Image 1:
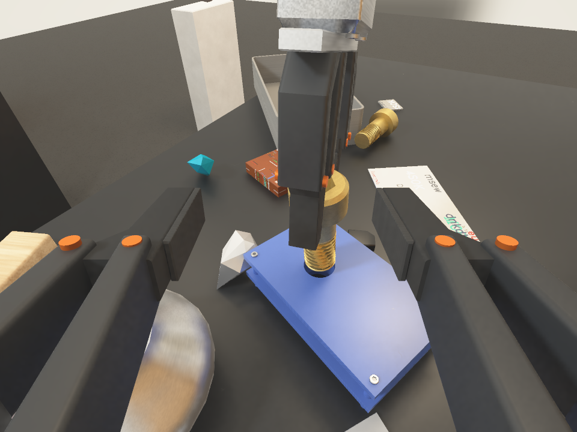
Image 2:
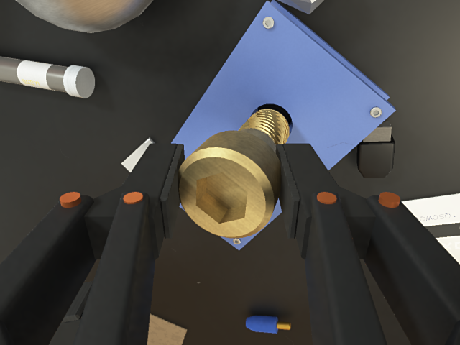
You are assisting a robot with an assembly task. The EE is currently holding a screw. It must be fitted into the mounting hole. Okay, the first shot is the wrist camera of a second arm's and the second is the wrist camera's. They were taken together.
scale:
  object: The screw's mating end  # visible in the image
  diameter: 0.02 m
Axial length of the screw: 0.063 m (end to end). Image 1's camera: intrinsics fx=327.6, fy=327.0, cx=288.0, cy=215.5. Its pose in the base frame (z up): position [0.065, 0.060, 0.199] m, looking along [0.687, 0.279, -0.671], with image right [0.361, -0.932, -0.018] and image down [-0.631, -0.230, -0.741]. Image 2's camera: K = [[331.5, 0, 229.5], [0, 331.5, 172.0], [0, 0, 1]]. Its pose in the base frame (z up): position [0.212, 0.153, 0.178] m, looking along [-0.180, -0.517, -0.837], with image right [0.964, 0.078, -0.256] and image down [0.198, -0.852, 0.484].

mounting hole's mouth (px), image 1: (319, 265)
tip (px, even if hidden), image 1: (319, 259)
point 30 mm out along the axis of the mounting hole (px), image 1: (321, 232)
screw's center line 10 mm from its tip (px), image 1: (319, 249)
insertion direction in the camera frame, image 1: [0.02, 0.74, 0.67]
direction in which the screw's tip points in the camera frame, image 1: [0.08, 0.70, 0.71]
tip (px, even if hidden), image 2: (268, 129)
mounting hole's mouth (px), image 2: (270, 124)
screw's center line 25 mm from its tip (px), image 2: (254, 149)
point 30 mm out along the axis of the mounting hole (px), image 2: (258, 152)
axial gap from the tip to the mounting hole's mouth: 5.4 mm
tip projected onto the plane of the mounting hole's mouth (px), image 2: (270, 124)
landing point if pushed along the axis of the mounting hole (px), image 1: (319, 265)
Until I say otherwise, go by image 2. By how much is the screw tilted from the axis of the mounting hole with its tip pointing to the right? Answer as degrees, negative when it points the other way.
+4
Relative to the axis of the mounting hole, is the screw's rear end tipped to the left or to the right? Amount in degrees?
4° left
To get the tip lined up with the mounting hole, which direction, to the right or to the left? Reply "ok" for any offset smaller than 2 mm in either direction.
ok
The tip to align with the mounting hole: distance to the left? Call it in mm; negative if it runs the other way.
-0.1
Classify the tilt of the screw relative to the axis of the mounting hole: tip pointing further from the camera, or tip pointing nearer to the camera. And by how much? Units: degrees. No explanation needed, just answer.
1° further
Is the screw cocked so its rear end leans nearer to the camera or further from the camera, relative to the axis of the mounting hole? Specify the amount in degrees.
1° nearer
